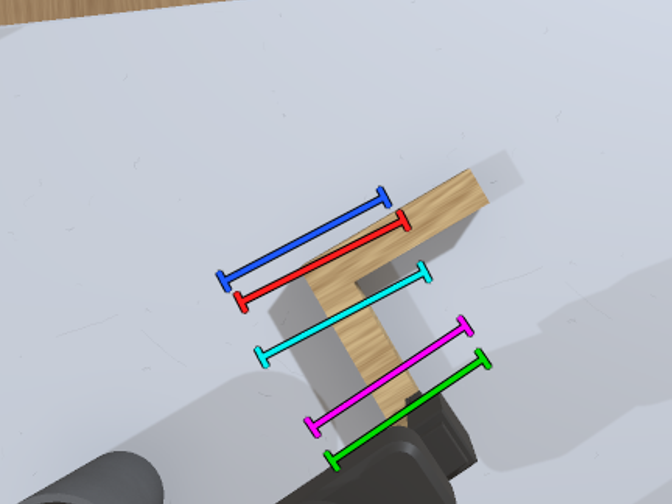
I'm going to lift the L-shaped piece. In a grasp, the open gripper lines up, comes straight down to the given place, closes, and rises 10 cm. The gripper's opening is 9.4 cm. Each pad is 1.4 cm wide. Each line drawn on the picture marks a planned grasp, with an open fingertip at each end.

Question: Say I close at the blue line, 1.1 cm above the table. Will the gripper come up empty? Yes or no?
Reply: Yes
